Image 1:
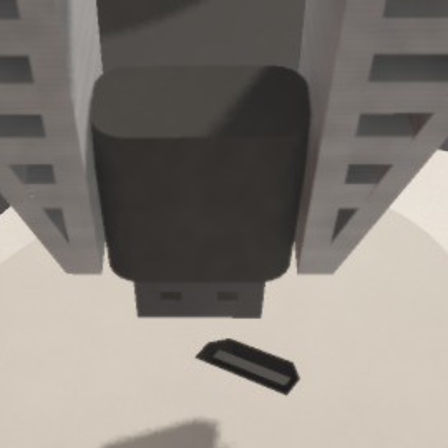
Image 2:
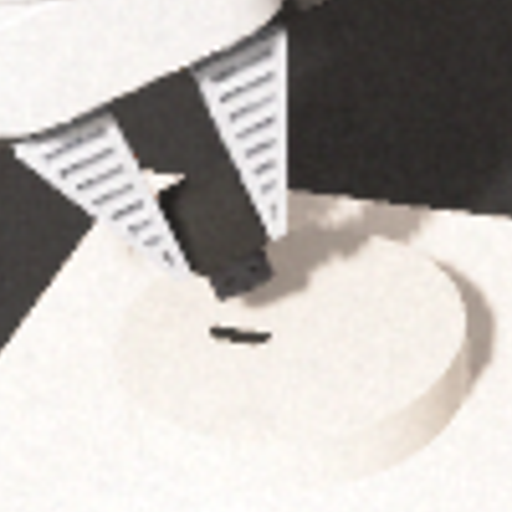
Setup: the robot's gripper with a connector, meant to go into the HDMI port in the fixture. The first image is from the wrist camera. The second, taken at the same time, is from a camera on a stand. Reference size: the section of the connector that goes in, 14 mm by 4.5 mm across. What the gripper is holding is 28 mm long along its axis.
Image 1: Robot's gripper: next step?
Swing the connector's tail end 11° left and 13° away from the camera, pivoting on its tip. Twist it 36° clockwise, as seen from its tail end. Move the connector 4 mm right. Then push it straight in.

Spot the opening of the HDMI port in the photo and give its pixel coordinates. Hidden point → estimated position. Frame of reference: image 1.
(249, 362)

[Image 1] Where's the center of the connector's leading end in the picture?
(199, 303)

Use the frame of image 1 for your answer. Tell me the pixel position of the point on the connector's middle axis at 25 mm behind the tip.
(200, 126)

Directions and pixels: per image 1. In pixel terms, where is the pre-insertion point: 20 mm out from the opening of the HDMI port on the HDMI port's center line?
(216, 237)

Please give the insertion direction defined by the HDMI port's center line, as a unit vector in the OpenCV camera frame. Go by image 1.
[0.24, 0.64, 0.73]

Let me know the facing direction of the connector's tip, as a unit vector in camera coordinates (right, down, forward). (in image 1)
[0.01, 0.51, 0.86]

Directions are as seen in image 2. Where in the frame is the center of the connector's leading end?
(246, 287)

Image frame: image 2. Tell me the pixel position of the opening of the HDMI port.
(238, 335)

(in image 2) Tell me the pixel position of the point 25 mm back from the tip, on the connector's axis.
(200, 192)

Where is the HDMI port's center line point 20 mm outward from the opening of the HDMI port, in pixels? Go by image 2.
(225, 263)

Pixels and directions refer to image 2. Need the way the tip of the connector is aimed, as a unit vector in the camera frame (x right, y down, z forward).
[0.31, 0.74, 0.60]

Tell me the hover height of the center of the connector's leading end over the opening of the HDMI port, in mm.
12 mm

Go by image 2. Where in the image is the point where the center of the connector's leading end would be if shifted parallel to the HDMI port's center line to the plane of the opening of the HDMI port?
(254, 329)

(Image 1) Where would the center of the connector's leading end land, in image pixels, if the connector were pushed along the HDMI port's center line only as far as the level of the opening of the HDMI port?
(220, 371)
